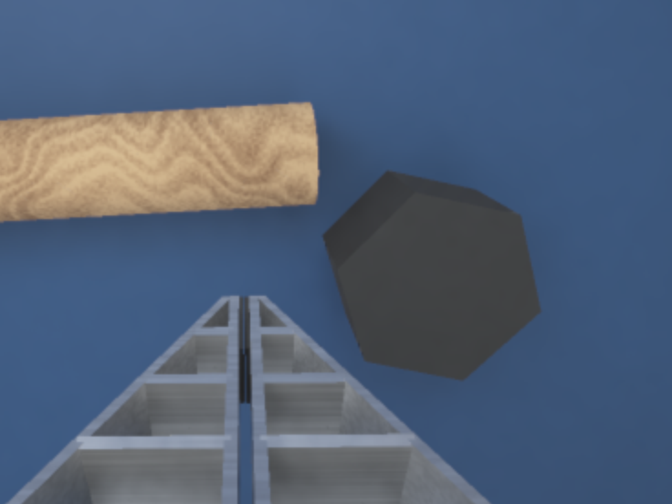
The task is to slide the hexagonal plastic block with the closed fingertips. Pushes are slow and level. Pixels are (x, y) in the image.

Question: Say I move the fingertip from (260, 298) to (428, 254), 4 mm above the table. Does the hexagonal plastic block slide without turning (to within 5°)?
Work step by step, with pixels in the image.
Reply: In the image, it goes mostly right.
The center of mass is at (423, 270). Projected to the push's height, it's at (412, 257).
The push's line passes through the center of mass.
Pushing right, through the center of mass, slides it with almost no turn.
Answer: Yes.
